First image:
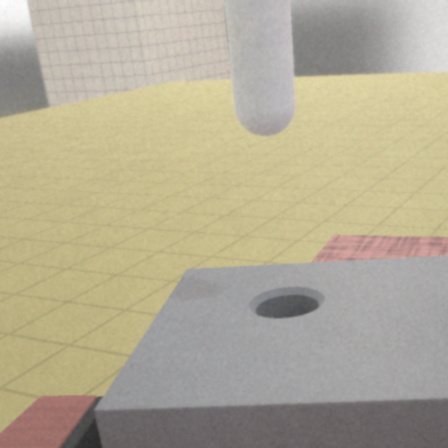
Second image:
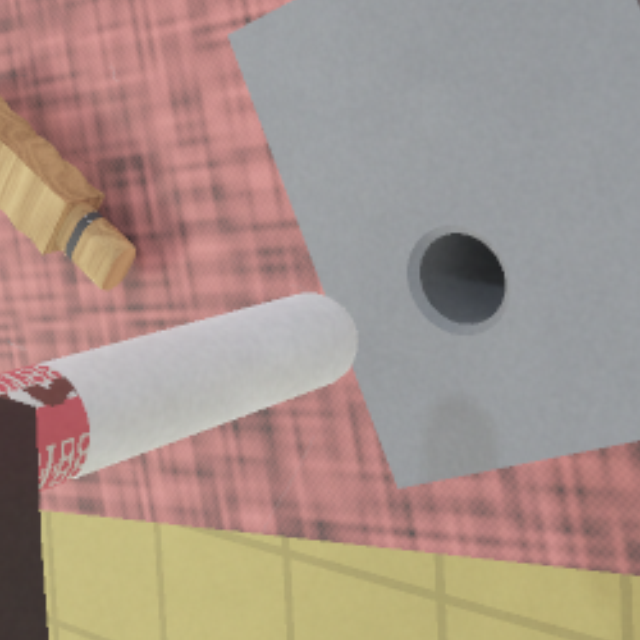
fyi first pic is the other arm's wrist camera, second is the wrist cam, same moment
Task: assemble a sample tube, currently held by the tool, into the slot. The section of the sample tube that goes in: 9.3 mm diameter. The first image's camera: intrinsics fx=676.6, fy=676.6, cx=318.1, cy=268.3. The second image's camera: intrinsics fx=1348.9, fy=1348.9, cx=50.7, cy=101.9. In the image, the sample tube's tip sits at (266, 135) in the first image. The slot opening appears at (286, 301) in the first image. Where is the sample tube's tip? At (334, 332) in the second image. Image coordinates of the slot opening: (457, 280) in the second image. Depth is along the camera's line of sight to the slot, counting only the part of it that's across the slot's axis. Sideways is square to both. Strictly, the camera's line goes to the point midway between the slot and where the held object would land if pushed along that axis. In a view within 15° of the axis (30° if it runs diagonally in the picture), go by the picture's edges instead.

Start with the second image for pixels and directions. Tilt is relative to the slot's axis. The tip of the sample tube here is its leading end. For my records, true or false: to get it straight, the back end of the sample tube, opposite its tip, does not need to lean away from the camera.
False

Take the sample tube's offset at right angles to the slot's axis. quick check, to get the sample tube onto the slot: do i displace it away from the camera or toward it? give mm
away from the camera, 1.5 mm

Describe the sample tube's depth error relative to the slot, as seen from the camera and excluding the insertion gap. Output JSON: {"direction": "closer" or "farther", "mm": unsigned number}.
{"direction": "closer", "mm": 1.5}

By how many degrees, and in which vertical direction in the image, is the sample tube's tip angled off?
2° down

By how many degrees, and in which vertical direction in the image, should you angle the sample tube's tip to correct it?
2° up
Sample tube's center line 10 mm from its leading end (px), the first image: (262, 67)
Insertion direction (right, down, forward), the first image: [0.08, 0.93, 0.36]
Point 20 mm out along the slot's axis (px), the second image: (367, 316)
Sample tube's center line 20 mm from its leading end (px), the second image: (218, 369)
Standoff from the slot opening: 28.7 mm
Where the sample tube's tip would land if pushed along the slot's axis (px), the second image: (468, 278)
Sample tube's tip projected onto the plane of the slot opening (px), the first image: (284, 305)

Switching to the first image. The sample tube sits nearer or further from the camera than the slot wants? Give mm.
Nearer, 1.5 mm.

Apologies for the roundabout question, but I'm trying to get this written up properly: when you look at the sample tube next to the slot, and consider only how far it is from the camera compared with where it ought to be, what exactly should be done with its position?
Move it farther from the camera

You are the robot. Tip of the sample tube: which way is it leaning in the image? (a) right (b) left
b

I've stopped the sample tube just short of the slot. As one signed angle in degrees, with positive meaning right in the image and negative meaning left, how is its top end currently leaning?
2°
